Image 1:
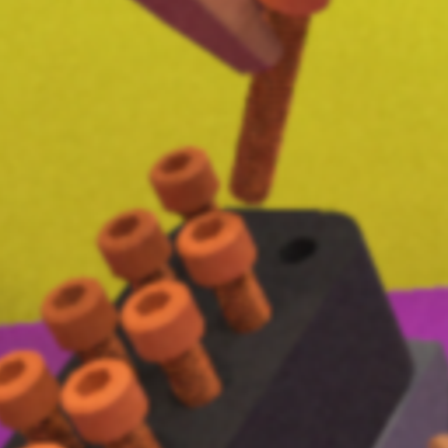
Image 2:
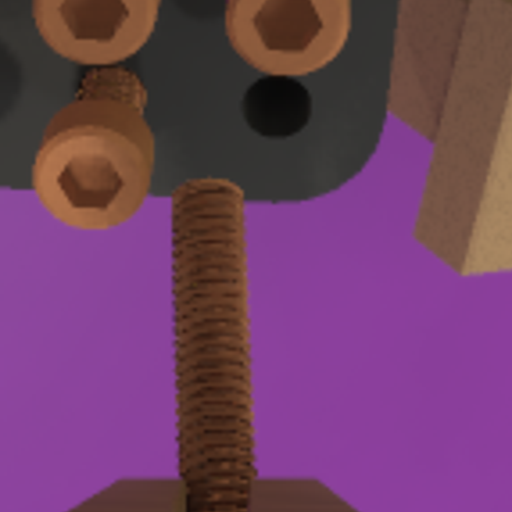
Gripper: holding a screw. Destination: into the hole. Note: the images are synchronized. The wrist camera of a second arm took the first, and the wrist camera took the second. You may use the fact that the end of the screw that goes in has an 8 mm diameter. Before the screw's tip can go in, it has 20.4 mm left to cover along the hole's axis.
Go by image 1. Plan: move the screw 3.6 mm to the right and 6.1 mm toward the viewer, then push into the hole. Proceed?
Not yet. That move goes the wrong way. Tilt the screw's tail end 26 degrees to the left and 18 degrees away from the viewer, pivoting on its tip. Shift the screw 3.6 mm to the right and 6.1 mm away from the viewer. Then slide it straight in.

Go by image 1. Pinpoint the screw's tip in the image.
(248, 191)

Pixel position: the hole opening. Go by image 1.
(297, 250)

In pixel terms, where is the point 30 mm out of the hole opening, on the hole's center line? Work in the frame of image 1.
(241, 127)

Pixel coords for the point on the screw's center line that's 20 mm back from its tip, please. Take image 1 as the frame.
(266, 109)

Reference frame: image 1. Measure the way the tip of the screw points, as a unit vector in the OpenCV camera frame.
[-0.16, 0.59, 0.79]

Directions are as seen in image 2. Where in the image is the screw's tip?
(207, 195)

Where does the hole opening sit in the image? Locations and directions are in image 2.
(277, 106)

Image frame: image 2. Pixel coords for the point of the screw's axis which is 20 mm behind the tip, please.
(213, 366)

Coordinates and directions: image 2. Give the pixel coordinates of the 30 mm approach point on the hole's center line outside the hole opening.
(272, 232)

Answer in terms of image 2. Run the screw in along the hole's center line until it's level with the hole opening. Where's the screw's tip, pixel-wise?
(216, 114)

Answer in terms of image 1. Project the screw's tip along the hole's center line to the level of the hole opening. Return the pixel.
(287, 274)
